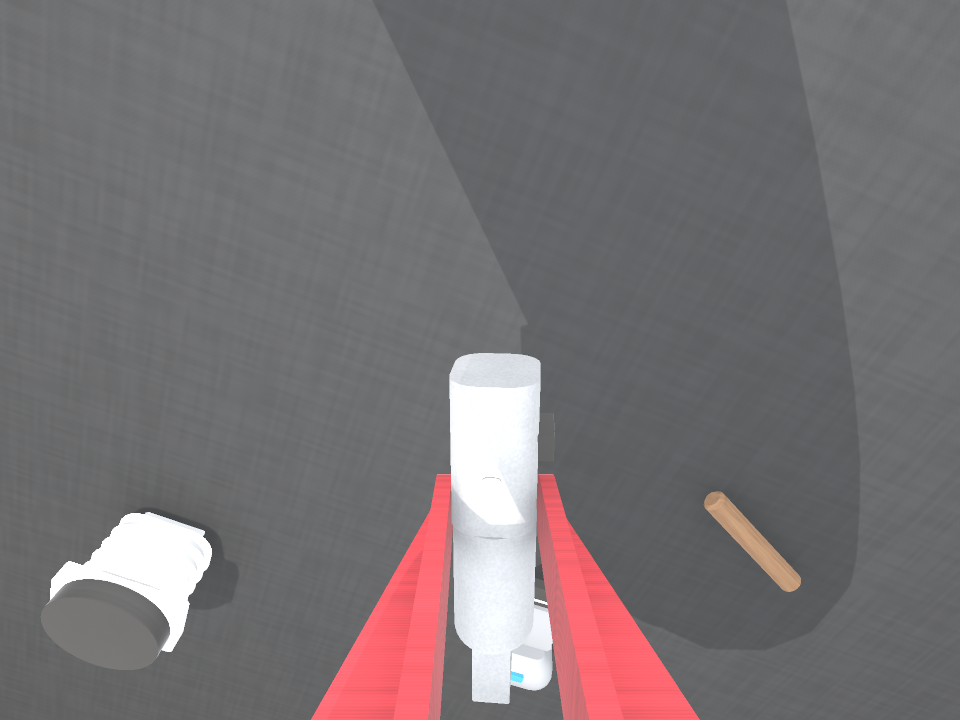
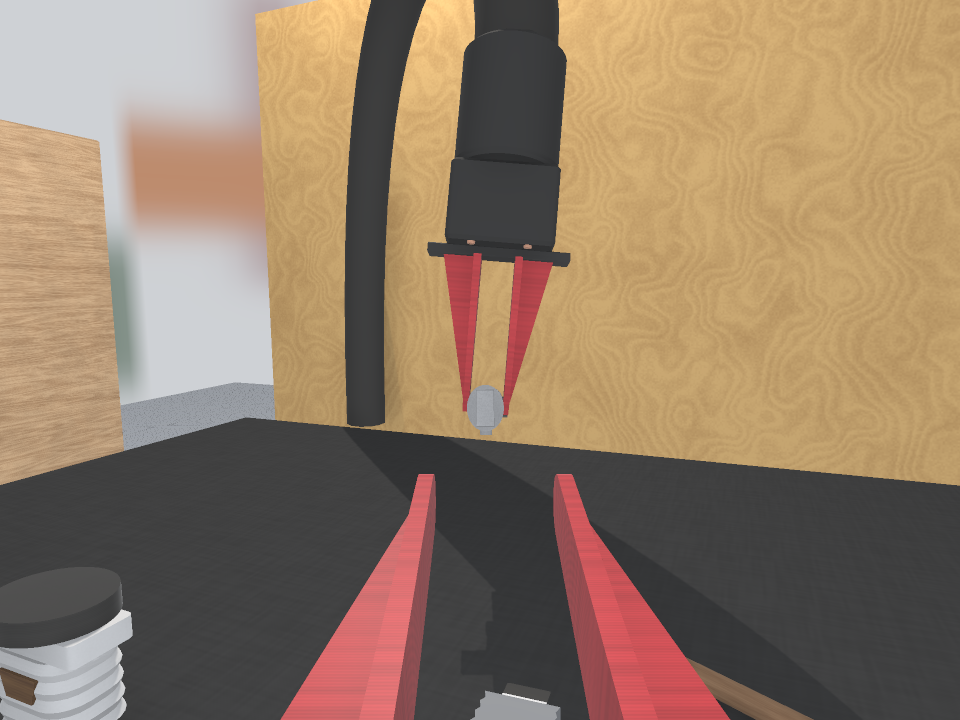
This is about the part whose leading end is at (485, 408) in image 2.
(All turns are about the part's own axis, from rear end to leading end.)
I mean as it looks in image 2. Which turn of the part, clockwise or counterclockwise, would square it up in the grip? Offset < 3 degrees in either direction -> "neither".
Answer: clockwise
